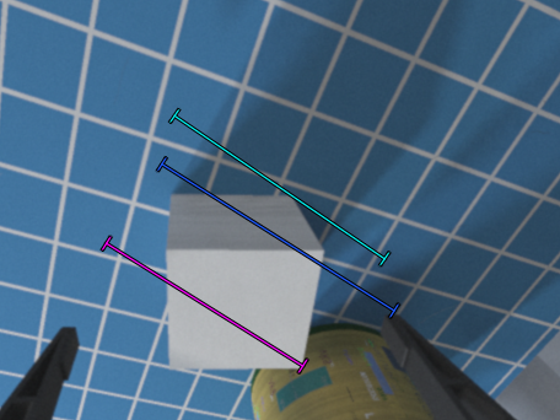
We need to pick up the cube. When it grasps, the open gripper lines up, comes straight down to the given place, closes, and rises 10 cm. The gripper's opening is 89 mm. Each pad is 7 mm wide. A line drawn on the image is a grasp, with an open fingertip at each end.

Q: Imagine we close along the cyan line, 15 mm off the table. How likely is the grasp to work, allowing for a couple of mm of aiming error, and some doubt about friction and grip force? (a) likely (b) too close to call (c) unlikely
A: c
